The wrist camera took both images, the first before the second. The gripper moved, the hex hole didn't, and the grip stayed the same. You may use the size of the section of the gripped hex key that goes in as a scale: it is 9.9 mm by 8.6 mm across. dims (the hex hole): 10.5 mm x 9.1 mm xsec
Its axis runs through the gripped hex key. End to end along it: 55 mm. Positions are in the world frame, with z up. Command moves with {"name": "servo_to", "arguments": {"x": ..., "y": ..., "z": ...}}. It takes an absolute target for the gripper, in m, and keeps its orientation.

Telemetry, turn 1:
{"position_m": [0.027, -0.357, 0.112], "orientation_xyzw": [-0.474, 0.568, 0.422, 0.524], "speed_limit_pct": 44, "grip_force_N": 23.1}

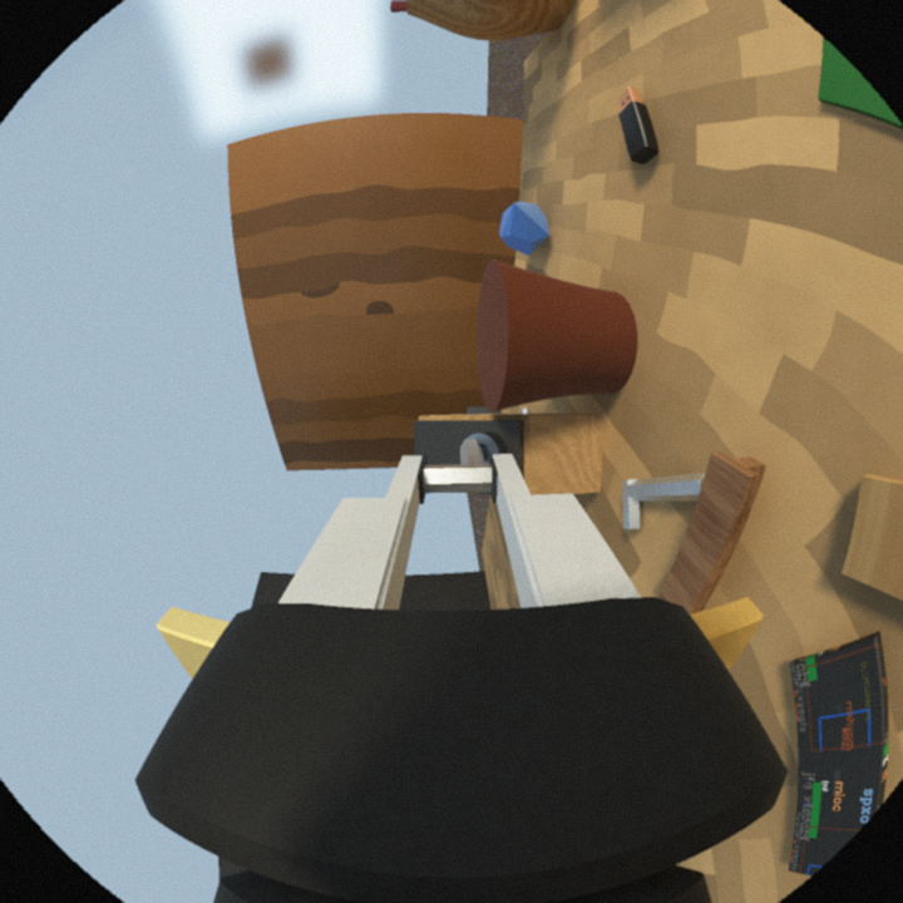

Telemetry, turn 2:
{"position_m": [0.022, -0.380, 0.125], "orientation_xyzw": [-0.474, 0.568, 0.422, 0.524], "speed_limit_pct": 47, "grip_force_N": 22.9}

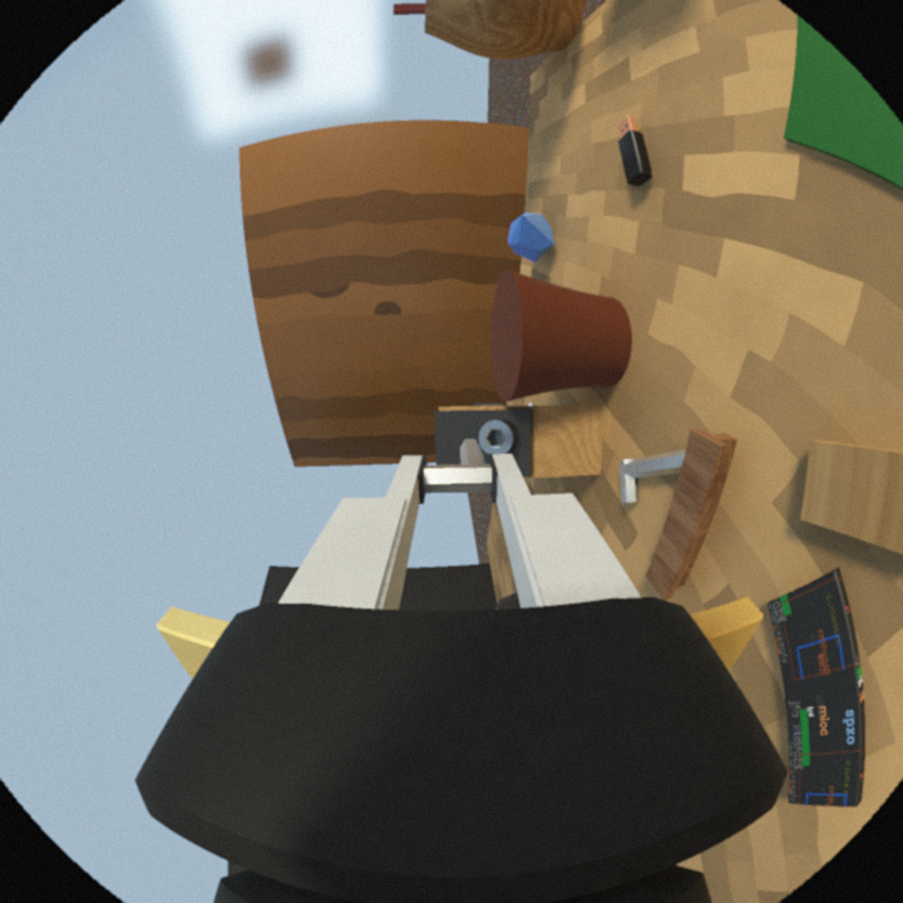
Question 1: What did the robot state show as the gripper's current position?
[0.022, -0.380, 0.125]
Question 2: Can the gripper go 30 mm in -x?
{"name": "servo_to", "arguments": {"x": -0.008, "y": -0.380, "z": 0.125}}
